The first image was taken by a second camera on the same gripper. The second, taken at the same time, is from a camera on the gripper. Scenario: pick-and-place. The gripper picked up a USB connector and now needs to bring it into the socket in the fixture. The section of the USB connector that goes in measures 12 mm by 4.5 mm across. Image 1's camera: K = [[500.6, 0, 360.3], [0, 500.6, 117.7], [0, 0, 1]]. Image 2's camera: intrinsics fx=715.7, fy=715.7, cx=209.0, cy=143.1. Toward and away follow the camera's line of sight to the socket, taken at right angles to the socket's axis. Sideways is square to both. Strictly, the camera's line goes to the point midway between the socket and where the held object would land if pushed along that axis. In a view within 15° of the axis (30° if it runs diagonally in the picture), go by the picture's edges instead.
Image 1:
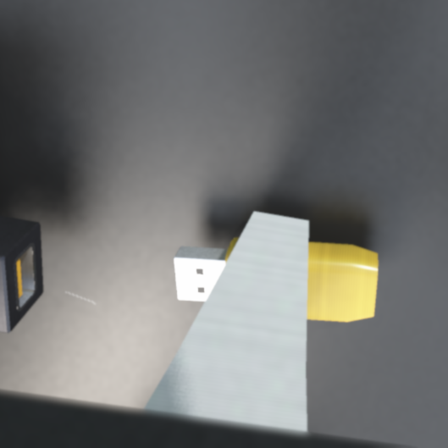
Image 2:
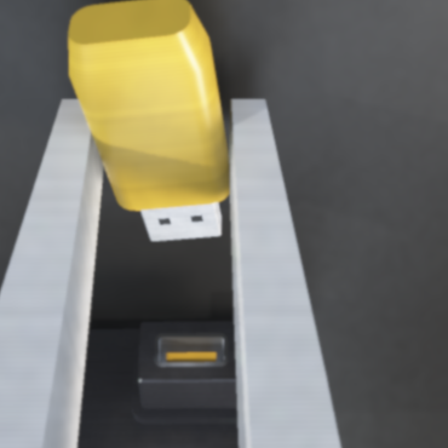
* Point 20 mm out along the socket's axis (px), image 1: (120, 291)
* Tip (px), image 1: (178, 272)
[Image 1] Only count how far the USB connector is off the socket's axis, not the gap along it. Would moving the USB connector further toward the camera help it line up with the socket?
Yes
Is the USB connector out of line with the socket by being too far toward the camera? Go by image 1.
No
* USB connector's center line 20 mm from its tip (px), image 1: (265, 278)
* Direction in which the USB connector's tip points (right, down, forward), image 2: [0.13, 0.64, 0.75]
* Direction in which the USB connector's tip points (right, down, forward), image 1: [-1.00, -0.06, -0.01]
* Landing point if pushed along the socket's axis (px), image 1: (46, 251)
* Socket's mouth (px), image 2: (191, 349)
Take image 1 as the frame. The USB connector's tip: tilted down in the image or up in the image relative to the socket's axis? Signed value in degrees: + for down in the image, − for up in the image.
5
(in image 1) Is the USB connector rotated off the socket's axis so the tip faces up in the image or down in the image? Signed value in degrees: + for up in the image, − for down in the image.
-5
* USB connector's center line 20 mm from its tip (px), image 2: (165, 153)
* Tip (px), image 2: (186, 228)
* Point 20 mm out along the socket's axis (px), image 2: (190, 297)
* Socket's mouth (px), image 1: (25, 276)
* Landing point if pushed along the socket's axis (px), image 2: (187, 313)
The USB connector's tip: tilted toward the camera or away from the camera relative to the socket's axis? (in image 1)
Away
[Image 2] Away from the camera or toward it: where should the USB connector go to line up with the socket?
Toward it
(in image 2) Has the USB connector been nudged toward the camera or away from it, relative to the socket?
Away from it
